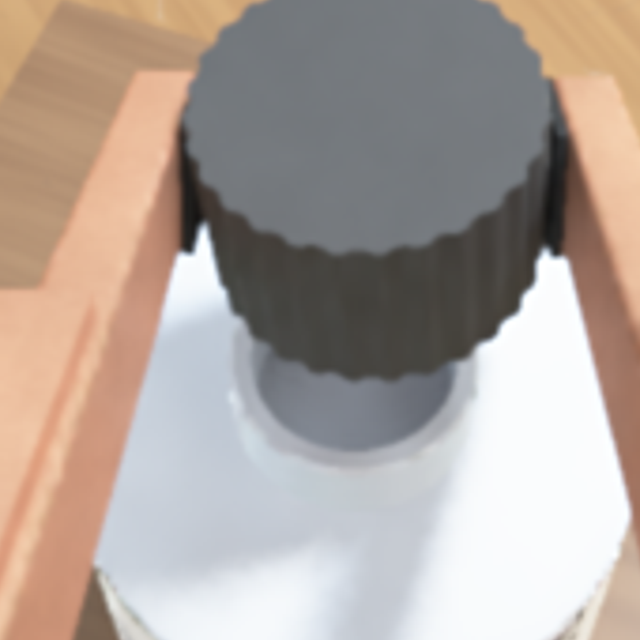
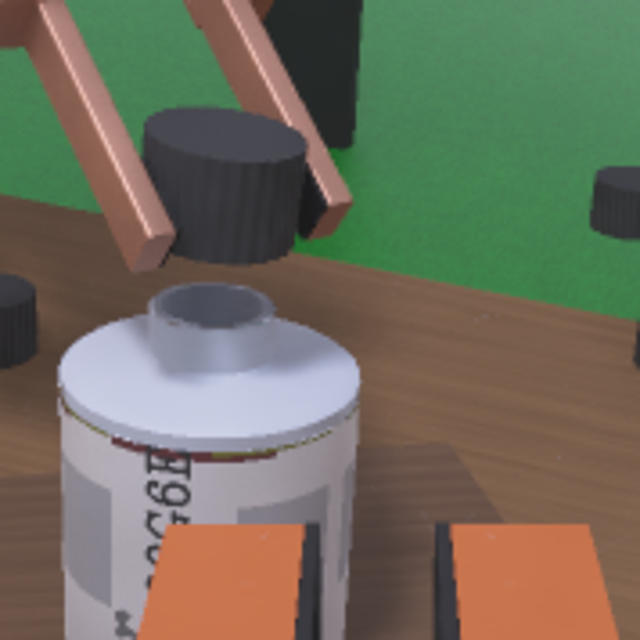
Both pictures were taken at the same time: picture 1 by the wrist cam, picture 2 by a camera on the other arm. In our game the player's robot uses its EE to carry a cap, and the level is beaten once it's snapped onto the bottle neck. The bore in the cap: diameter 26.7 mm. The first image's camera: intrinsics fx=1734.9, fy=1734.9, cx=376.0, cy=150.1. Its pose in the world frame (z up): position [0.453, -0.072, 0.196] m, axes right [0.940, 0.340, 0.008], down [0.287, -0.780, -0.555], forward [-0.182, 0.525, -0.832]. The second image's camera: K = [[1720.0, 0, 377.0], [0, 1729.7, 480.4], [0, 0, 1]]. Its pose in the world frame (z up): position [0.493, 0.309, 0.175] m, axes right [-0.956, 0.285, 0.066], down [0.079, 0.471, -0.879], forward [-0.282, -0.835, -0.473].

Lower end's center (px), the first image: (378, 237)
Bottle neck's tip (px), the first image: (354, 355)
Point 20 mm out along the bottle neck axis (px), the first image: (354, 252)
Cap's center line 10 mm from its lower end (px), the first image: (372, 171)
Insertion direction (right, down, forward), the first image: [-0.01, 0.56, 0.83]
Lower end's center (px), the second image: (215, 233)
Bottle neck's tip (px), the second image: (213, 304)
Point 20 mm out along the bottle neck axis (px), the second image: (215, 207)
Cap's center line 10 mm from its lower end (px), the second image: (221, 183)
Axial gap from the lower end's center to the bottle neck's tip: 16.4 mm
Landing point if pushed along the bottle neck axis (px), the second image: (213, 313)
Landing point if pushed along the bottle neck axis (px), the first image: (376, 321)
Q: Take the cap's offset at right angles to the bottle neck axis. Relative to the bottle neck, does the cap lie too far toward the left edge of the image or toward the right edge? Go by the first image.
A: It lies too far toward the right edge.
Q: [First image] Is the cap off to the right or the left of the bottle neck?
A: It's off to the right.
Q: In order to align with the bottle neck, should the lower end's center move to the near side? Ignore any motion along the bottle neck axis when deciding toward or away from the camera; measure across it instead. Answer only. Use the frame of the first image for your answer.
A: Yes
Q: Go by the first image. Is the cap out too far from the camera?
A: Yes
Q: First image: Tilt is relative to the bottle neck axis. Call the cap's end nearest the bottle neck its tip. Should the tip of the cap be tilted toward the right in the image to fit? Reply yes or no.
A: no
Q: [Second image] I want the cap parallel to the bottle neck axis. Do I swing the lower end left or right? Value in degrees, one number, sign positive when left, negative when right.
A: -5
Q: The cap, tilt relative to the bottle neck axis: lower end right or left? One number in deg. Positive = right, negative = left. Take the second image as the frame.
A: -5
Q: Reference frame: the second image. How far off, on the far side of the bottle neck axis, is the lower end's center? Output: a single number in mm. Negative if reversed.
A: -4.3
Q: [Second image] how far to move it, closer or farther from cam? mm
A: farther, 4.3 mm
